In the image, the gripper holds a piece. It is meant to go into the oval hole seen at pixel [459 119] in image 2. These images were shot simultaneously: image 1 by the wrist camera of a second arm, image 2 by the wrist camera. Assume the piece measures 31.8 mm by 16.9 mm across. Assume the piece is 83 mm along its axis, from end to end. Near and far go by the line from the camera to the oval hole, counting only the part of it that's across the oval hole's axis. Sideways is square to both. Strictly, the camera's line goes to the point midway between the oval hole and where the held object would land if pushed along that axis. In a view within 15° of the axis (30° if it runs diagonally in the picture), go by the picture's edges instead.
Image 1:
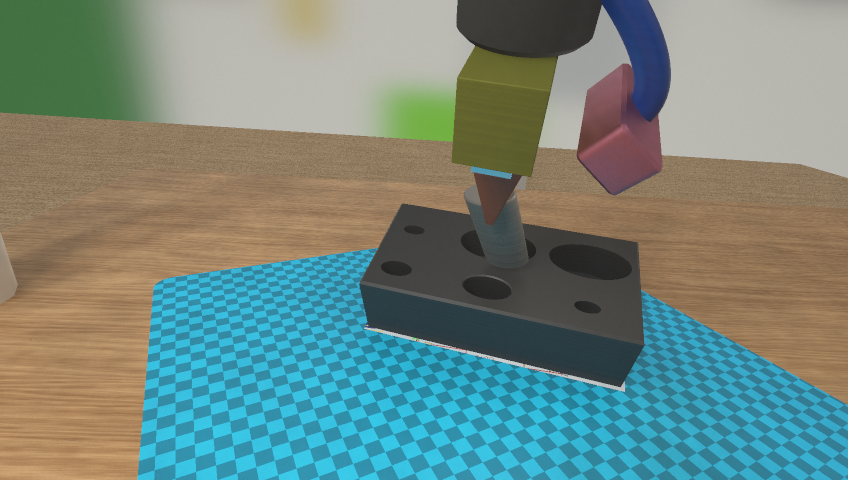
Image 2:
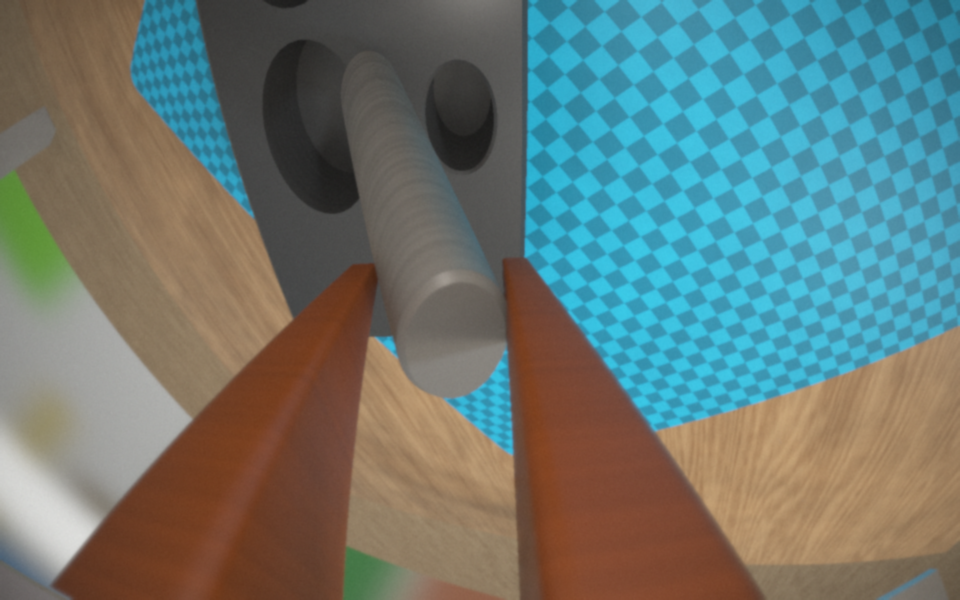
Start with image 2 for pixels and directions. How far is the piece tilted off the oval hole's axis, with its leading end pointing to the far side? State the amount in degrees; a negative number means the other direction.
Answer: -2

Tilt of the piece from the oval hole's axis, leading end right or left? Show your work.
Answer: Leading end at [372, 102]
50 mm back along its center line: [408, 210]
If it were straight, that would be at [319, 185]
The difference has a component of 91.5 px right
At about 5.33 px/mm, that's 91.5 / 5.33 = 17.2 mm
Its tail end leans asin(17.2 / 50) = 20° that way, so its leading end points left
Answer: Left

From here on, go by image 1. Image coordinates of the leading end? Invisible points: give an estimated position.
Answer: [507, 258]

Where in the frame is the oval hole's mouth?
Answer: [486, 286]

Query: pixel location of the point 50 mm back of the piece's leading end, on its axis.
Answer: [497, 222]

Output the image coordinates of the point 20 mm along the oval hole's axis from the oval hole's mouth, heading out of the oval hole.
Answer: [488, 268]

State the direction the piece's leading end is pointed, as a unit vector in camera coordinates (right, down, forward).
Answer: [0.28, 0.50, 0.82]

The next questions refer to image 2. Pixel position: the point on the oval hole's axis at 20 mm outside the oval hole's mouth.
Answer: [457, 145]

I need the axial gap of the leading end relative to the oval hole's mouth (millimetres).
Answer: 8.6 mm

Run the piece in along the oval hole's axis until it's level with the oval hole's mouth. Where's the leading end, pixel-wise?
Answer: [378, 93]

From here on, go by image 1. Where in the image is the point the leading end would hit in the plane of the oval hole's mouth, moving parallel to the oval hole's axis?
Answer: [506, 266]
